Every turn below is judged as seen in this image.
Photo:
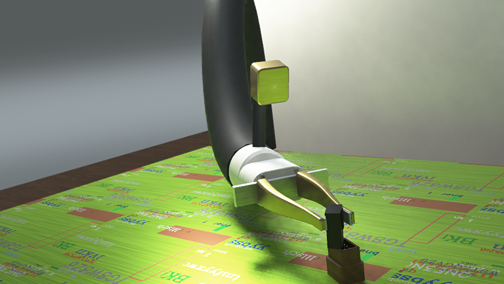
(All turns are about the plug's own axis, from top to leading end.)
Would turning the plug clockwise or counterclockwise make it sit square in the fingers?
counterclockwise
